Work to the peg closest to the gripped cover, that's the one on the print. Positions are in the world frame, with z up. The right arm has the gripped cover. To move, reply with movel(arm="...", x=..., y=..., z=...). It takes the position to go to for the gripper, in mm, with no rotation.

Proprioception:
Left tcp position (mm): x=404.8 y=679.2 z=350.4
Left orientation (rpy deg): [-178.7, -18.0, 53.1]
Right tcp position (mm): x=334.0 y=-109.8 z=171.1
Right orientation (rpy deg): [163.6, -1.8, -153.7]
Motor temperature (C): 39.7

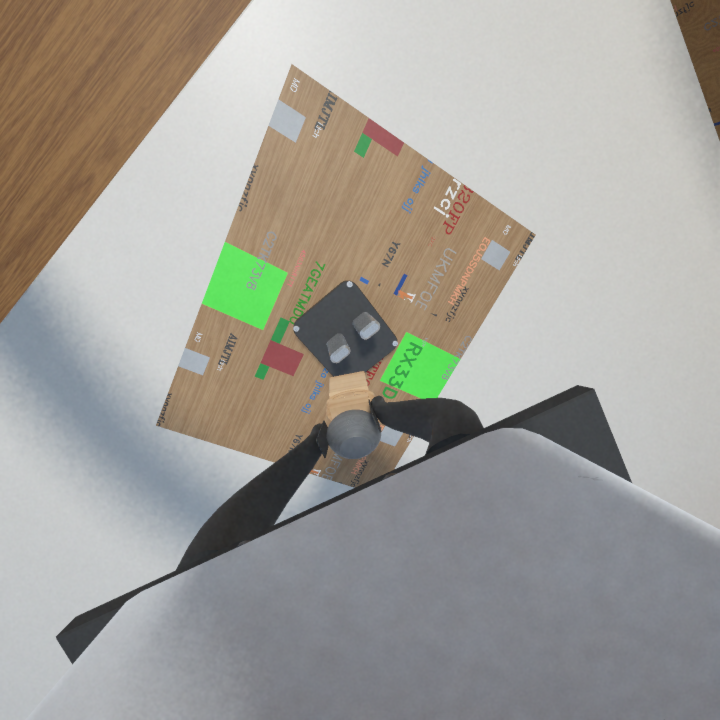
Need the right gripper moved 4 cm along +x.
movel(arm="right", x=374.0, y=-109.8, z=171.1)
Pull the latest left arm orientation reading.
[-178.7, -18.0, 53.1]
